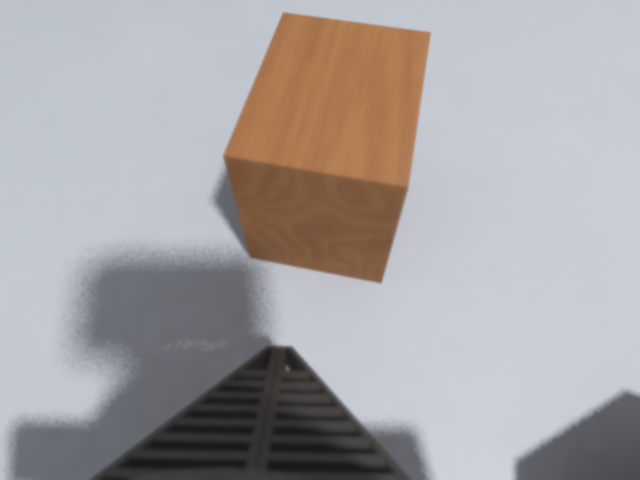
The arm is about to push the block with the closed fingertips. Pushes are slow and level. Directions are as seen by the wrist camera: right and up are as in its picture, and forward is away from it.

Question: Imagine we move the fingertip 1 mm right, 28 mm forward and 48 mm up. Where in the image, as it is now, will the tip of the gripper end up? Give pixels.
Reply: (292, 176)

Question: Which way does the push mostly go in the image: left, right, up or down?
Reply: up

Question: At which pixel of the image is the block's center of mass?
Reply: (334, 153)

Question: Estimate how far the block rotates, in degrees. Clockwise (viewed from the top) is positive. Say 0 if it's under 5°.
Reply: 11

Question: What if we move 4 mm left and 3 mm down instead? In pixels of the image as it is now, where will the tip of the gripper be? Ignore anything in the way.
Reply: (263, 367)

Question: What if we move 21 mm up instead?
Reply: (279, 268)

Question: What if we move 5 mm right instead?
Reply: (298, 354)
